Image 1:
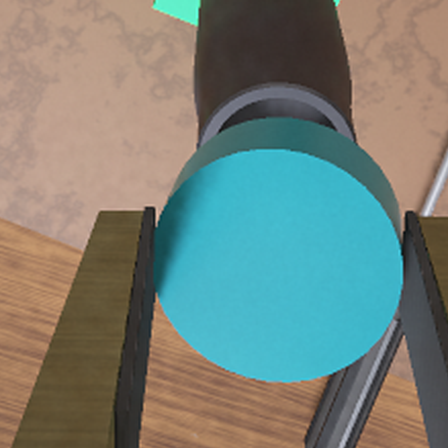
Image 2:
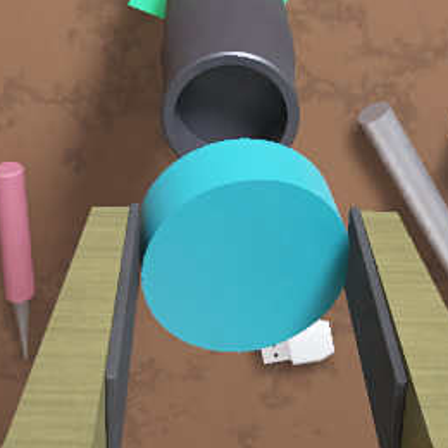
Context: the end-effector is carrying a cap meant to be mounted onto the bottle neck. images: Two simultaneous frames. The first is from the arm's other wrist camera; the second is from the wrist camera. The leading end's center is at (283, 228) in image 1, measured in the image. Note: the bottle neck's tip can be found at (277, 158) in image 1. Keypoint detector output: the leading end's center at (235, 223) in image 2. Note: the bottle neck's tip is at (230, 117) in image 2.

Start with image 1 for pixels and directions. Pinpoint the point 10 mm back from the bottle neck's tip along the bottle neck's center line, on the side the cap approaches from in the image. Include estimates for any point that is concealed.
(279, 190)
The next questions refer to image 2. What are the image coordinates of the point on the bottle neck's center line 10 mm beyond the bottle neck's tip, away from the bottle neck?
(231, 142)
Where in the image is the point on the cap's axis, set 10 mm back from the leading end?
(246, 264)
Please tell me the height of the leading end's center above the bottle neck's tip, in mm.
28.6 mm
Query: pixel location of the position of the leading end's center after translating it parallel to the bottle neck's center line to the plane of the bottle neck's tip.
(231, 141)
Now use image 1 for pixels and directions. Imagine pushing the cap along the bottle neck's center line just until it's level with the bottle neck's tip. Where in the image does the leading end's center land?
(276, 130)
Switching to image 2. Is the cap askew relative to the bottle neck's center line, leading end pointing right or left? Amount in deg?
Left, 7.3°
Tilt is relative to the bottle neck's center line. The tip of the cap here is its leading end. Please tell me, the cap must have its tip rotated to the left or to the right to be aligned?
To the right.
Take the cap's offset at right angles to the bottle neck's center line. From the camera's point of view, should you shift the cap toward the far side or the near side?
The near side
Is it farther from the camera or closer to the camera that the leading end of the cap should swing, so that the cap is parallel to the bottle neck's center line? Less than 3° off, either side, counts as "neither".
Farther
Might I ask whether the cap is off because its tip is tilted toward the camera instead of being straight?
Yes
